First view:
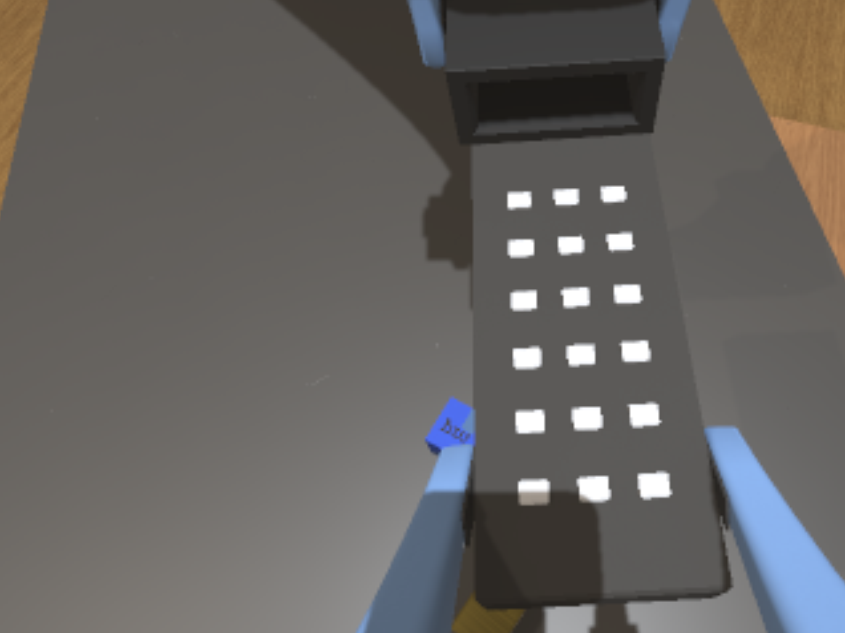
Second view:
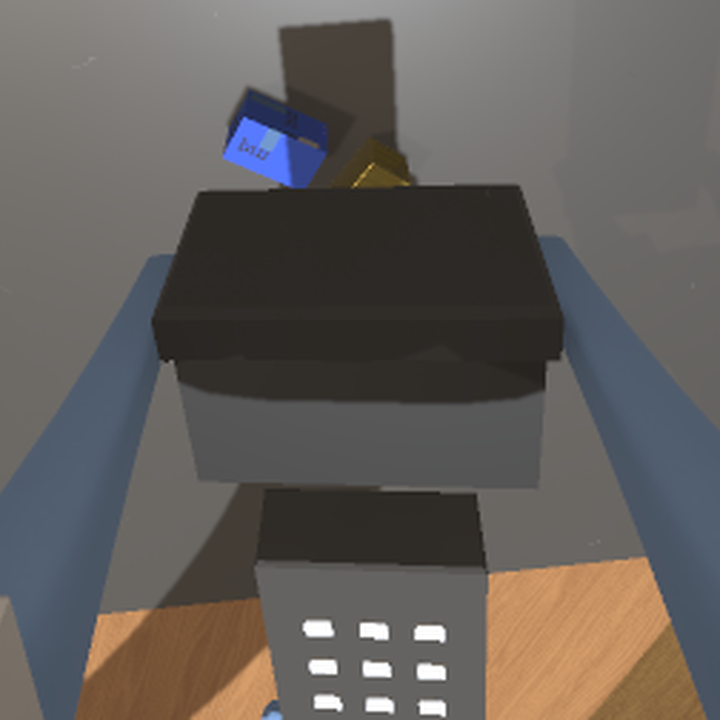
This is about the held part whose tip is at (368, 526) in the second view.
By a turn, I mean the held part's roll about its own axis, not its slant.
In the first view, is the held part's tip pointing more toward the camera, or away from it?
away

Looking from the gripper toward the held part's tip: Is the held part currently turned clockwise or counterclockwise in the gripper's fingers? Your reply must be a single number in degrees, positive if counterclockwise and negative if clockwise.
-3.3

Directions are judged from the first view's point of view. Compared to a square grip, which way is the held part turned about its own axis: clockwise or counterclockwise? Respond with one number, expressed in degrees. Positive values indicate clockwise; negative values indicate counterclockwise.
3.3

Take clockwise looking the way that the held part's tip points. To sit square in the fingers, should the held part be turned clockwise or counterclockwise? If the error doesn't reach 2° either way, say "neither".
counterclockwise
